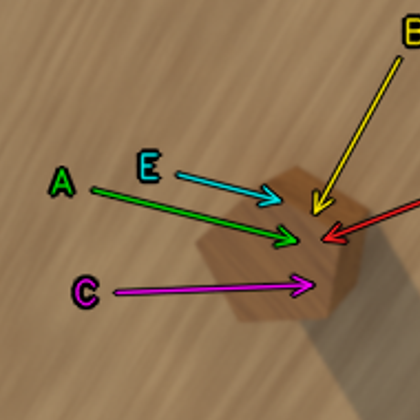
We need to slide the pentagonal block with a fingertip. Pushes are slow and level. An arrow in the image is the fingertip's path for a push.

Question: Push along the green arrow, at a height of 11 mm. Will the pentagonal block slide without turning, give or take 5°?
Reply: Yes.

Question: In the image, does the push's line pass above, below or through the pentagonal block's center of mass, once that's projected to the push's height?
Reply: Through it

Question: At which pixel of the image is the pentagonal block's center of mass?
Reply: (291, 247)

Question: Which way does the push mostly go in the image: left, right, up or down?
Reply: right

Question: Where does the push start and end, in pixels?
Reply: From (93, 190) to (295, 240)
